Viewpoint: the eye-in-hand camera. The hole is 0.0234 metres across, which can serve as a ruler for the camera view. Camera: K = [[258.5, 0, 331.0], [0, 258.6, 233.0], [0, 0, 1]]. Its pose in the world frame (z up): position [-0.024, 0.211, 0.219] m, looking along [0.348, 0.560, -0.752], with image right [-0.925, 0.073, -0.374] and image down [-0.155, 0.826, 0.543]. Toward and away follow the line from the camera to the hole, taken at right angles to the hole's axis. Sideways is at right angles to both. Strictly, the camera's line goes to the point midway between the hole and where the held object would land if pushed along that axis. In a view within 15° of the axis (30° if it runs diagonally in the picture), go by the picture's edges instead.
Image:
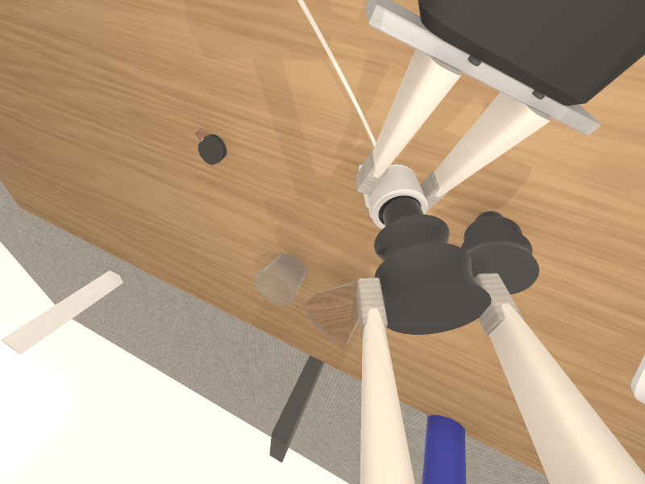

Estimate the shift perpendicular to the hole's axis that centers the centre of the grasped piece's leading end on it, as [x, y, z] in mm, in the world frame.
[0.4, 2.3, -0.4]

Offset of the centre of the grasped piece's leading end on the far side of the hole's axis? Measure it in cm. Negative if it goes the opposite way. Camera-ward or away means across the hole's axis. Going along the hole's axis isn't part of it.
-0.21

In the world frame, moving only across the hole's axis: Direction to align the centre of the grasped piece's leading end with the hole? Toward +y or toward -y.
+y

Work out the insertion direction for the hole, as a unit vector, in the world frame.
[0.38, -0.20, -0.90]
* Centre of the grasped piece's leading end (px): [401, 211]
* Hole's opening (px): [399, 212]
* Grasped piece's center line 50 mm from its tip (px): [425, 284]
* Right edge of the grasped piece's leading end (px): [419, 206]
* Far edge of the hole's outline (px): [403, 225]
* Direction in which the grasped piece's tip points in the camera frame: [-0.03, -0.72, 0.70]
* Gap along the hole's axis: 0.23 cm
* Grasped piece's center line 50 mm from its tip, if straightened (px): [425, 284]
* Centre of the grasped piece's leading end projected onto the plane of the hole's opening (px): [400, 209]
